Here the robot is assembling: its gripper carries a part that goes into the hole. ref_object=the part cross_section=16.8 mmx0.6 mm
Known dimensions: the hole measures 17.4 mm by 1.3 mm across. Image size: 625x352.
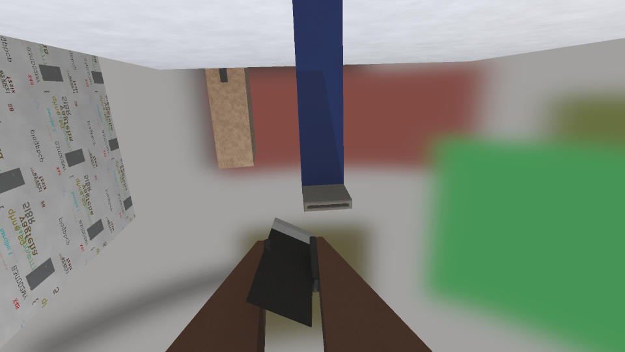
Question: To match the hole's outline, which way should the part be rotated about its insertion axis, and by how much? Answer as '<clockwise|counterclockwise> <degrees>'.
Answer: counterclockwise 27

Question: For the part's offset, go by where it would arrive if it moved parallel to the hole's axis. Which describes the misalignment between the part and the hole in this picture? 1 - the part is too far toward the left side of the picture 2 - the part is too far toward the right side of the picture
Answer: 1

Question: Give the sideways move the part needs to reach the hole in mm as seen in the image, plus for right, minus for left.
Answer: +15.0 mm

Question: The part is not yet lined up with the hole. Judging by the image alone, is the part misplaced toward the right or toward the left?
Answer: Toward the left

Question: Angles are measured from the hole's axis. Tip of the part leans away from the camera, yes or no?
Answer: Yes

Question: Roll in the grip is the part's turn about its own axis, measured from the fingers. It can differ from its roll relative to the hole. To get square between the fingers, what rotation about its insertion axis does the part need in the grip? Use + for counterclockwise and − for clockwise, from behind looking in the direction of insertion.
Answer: 27°

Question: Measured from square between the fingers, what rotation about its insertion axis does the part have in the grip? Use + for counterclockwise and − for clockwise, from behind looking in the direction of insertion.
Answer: -27°

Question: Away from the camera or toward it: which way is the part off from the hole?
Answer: away

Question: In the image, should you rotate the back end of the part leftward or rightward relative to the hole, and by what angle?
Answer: Rightward, 4°

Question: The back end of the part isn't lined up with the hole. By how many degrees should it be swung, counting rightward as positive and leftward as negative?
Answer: +4°

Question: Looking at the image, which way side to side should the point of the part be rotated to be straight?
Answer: Left
